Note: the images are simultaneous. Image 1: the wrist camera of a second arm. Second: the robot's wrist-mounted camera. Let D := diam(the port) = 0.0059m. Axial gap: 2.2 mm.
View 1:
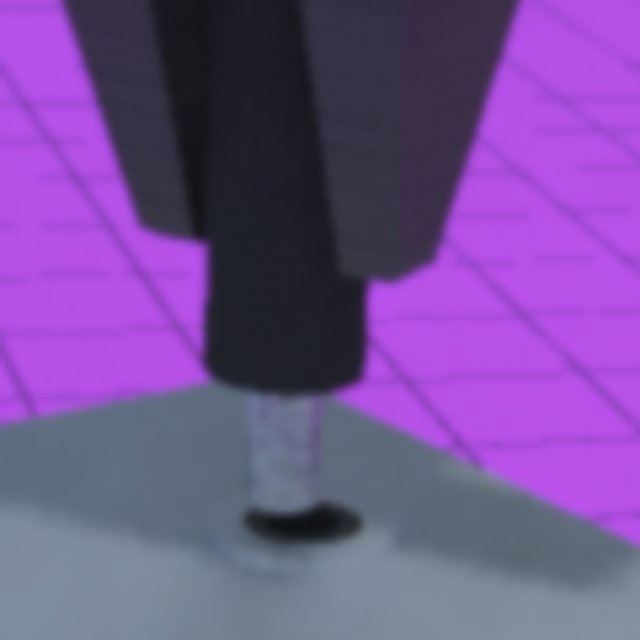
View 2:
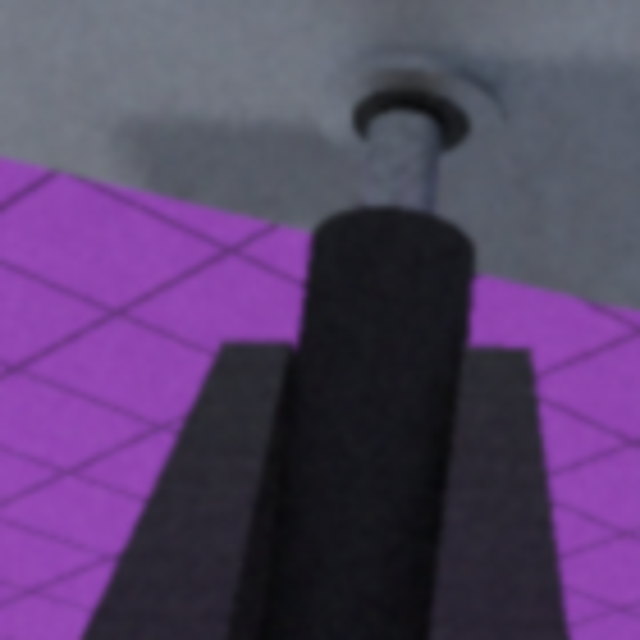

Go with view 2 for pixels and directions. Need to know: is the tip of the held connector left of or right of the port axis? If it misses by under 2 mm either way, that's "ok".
ok
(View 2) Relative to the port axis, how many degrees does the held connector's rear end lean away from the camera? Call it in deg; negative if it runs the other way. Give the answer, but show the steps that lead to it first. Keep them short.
Tip at (406, 123)
30 mm back along its center line: (368, 492)
If it were straight, that would be at (368, 492)
The difference has a component of 0.0 px closer to the camera
At about 5.98 px/mm, that's 0.0 / 5.98 = 0.0 mm
Its rear end leans asin(0.0 / 30) = 0° that way
Final answer: 0
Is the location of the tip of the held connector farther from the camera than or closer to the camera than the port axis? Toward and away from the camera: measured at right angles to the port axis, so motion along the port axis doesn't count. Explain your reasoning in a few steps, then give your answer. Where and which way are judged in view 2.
View 2: tip at (406, 123), port at (410, 122)
View 1: tip at (282, 507), port at (303, 522)
Let g be the gap along the axis, d the offset away from view 2's camera, and s the offset to the right in view 2
s ≈ -0.4 mm
In view 2 it looks 0.1 mm out along the axis: 0.83 g + 0.56 d = 0.1
In view 1 it looks -1.6 mm across the axis (right is positive): 0.6 d - 0.8 s = -1.6
Solving: g = 2.3 mm, d = -3.2 mm
Final answer: closer
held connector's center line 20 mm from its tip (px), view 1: (287, 250)
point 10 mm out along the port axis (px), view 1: (306, 398)
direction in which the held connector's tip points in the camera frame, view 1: [-0.08, 0.89, 0.45]
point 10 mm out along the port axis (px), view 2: (399, 233)
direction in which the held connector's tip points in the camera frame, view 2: [0.01, -0.85, 0.53]
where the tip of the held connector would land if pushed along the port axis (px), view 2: (408, 99)
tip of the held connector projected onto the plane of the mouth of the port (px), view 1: (281, 535)
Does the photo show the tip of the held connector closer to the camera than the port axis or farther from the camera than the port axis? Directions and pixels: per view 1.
closer
